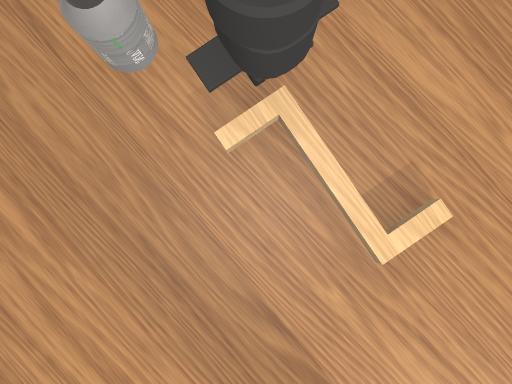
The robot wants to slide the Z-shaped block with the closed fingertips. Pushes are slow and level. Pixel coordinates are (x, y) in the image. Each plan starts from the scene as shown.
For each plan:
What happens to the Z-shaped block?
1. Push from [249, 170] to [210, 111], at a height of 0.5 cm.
It slides, and turns clockwise by about 10° (seen from above).
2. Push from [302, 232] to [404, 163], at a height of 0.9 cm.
It slides, and turns counterclockwise by about 35° (seen from above).
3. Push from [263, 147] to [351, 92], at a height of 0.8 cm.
It slides, and turns clockwise by about 35° (seen from above).
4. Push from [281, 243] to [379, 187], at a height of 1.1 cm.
It slides, and turns counterclockwise by about 25° (seen from above).
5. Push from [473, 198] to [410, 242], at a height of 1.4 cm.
It slides, and turns clockwise by about 20° (seen from above).
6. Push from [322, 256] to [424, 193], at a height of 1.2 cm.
It slides, and turns counterclockwise by about 35° (seen from above).
